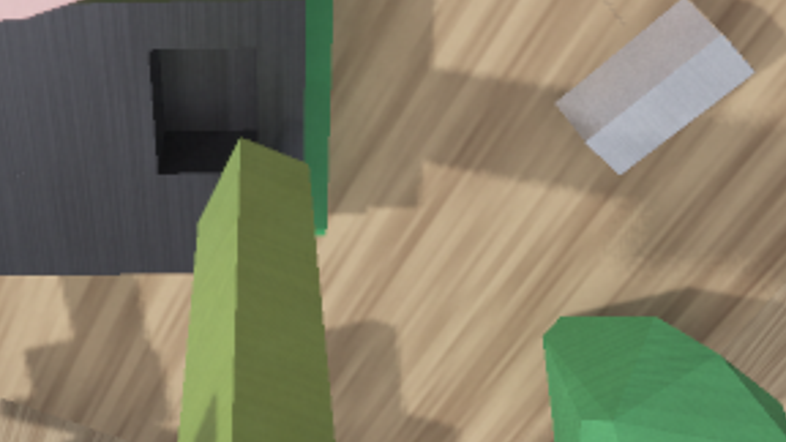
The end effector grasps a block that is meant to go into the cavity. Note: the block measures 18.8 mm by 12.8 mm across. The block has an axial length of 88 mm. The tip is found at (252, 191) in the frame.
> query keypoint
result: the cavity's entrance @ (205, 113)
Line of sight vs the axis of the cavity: 26°

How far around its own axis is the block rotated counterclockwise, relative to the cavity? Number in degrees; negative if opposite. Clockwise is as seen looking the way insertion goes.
-25

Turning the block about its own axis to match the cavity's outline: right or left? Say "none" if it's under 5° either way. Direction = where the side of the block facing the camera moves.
Left
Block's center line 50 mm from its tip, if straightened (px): (251, 383)
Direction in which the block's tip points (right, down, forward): [0.02, -0.52, 0.85]

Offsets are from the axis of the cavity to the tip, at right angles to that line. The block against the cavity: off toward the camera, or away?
away

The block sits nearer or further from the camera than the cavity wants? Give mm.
Further, 10.2 mm.
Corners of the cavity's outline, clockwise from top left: (148, 49), (256, 48), (258, 172), (157, 174)
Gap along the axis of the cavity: 9.3 mm
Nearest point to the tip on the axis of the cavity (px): (202, 137)
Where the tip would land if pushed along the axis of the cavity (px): (252, 166)
